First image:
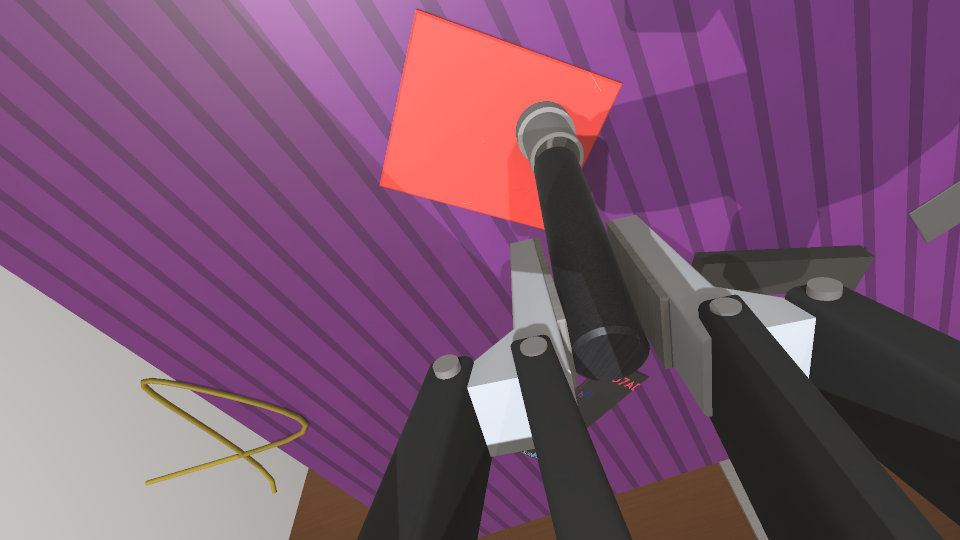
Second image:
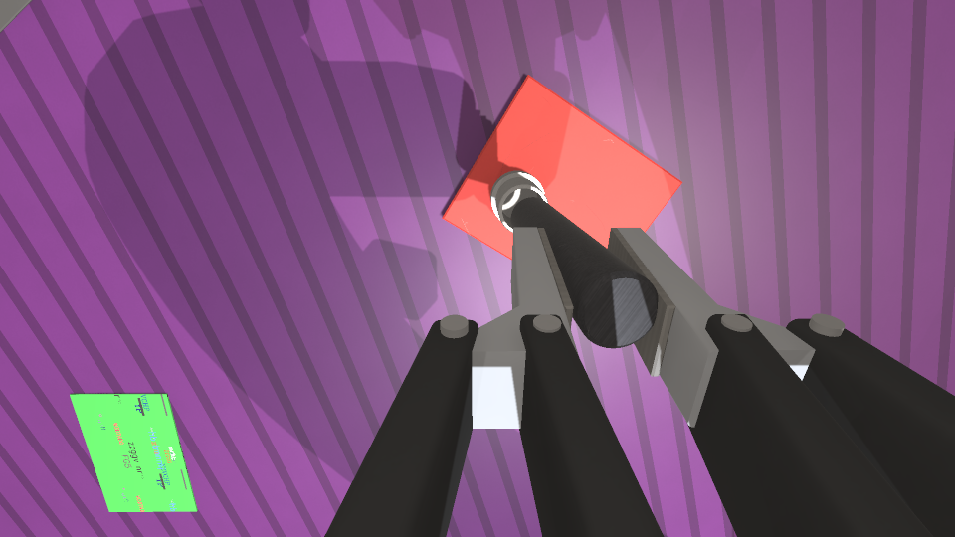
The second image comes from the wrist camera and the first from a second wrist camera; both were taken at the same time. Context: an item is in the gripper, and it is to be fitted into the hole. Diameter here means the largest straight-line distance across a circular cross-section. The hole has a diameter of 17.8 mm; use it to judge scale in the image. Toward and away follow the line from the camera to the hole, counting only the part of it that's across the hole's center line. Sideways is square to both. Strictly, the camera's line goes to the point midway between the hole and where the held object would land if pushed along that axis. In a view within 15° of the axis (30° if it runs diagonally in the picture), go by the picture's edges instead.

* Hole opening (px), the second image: (524, 210)
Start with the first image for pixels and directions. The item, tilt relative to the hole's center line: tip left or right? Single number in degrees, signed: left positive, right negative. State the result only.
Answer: -4
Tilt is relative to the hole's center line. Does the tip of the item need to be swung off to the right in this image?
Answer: No.
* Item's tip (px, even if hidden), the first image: (556, 167)
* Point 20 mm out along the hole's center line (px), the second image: (529, 220)
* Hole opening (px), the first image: (557, 159)
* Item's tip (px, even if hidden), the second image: (531, 217)
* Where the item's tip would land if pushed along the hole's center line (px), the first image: (551, 157)
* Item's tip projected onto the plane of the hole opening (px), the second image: (528, 213)
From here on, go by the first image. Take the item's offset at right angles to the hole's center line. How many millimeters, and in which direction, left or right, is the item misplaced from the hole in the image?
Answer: 1.6 mm, left
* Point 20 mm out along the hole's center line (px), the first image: (567, 181)
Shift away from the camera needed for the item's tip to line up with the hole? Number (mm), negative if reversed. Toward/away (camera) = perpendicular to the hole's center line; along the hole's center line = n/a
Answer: 1.7
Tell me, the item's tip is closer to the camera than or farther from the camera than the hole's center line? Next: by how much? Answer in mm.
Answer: Closer, 1.7 mm
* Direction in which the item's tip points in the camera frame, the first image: [0.01, -0.61, 0.79]
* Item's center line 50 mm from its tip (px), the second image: (563, 252)
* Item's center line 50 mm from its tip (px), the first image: (577, 241)
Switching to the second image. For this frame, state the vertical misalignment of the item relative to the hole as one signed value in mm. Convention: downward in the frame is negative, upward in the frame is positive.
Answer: -1.2 mm
